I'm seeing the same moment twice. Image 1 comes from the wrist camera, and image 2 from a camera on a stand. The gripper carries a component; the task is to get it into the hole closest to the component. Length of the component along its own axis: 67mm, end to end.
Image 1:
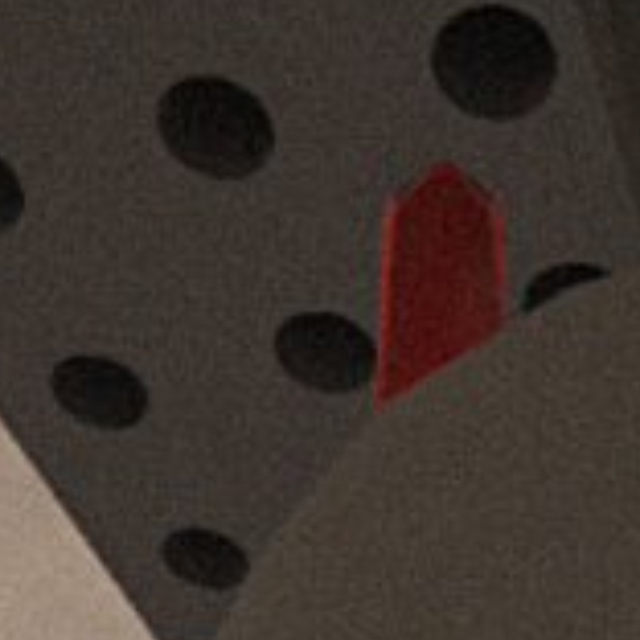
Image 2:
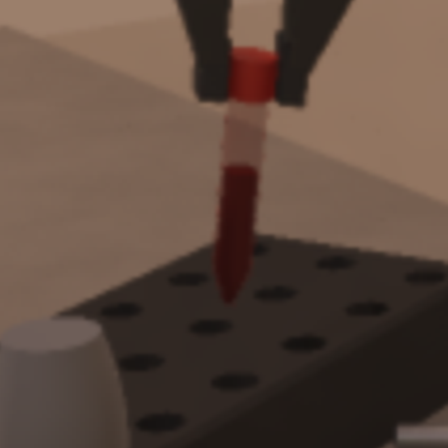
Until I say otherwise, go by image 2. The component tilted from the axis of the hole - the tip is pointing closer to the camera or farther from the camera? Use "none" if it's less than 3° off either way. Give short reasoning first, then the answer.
If it were straight, the component would be seen about 72° from end-on
It's seen about 68° from end-on
Its back end leans 72 - 68 = 4° closer to the camera, so its tip points farther from the camera
=> Farther
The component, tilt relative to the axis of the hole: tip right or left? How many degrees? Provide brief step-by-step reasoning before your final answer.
Tip at (228, 304)
50 mm back along its center line: (245, 121)
If it were straight, that would be at (214, 117)
The difference has a component of 30.9 px right
At about 3.9 px/mm, that's 30.9 / 3.9 = 7.9 mm
Its back end leans asin(7.9 / 50) = 9° that way, so its tip points left
=> 9° left
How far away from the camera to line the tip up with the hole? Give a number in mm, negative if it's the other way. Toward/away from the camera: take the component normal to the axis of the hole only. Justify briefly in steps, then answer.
Image 2: tip at (228, 304), hole at (235, 381)
Image 1: tip at (442, 172), hole at (494, 64)
Let g be the gap along the axis, d the offset away from image 2's camera, and s the offset to the right in image 2
s ≈ -0.6 mm
In image 2 it looks 20.5 mm out along the axis: 0.94 g + 0.35 d = 20.5
In image 1 it looks -2.5 mm across the axis (right is positive): -0.92 d + 0.39 s = -2.5
Solving: g = 20.9 mm, d = 2.5 mm
=> -2.5
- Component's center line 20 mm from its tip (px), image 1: (442, 287)
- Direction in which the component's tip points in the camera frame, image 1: [0.00, -0.71, 0.70]
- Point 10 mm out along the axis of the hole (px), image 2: (233, 346)
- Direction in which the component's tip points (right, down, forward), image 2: [-0.12, 0.87, 0.47]
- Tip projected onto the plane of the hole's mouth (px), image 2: (233, 378)
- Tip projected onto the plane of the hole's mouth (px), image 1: (472, 54)
